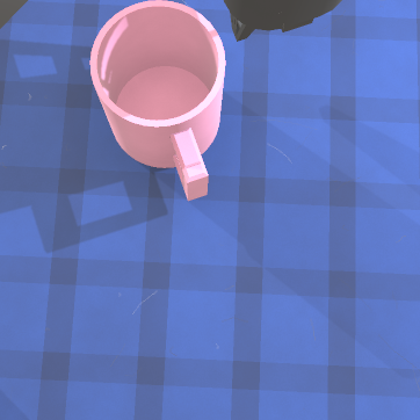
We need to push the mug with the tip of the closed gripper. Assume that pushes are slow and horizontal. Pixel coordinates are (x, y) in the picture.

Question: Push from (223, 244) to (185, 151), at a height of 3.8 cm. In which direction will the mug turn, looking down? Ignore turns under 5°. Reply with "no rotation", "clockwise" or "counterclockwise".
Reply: no rotation
